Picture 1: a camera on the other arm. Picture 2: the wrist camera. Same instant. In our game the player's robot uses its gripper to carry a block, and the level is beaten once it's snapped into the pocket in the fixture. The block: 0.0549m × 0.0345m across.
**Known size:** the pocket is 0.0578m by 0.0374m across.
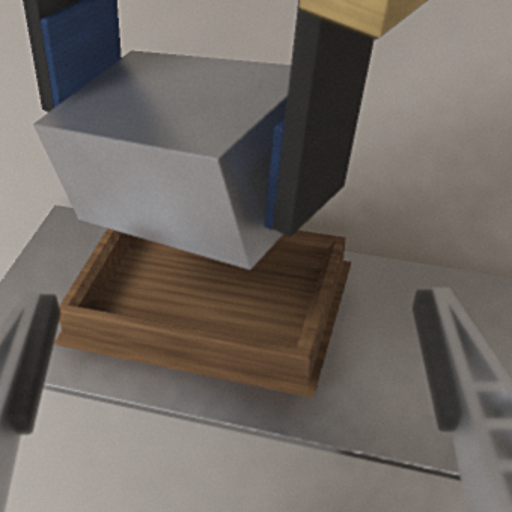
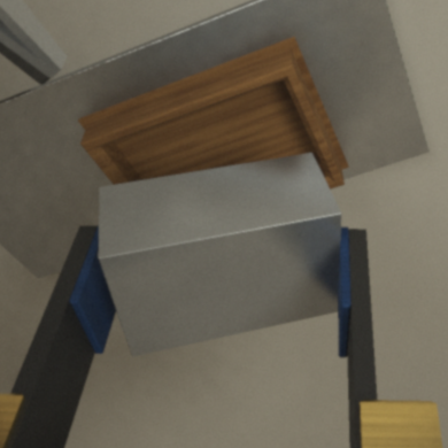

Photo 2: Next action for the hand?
Tilt the block's rear end 11 degrees to the left and 6 degrees further from the camera, pivoting on its leading end. Twist it 20 degrees anticlockwise, as seen from its rear end. Shift the block 1.4 mm nearer to the camera. Then slide it straight in.
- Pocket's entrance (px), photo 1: [205, 272]
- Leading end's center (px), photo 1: [201, 199]
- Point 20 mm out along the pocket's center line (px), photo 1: [200, 211]
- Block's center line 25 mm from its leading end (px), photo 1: [170, 104]
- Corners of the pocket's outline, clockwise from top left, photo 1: [130, 212], [328, 243], [296, 343], [76, 301]
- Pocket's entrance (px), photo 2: [218, 166]
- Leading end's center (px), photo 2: [217, 220]
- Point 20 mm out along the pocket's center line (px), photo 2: [215, 210]
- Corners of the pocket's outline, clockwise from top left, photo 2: [100, 150], [283, 83], [328, 180], [165, 233]
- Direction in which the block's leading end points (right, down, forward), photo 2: [-0.26, -0.61, 0.75]
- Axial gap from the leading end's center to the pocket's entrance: 22.2 mm
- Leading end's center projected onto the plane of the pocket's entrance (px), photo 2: [220, 169]
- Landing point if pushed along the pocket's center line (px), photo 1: [208, 268]
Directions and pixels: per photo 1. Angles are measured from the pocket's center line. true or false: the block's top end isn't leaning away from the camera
false
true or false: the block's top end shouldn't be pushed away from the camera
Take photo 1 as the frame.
true
